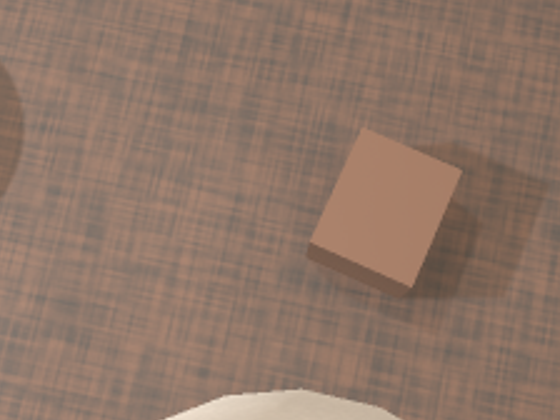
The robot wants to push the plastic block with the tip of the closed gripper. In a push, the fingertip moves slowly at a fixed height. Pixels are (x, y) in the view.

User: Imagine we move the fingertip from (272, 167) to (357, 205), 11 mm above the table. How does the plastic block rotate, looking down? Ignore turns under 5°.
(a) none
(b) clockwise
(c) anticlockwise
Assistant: a
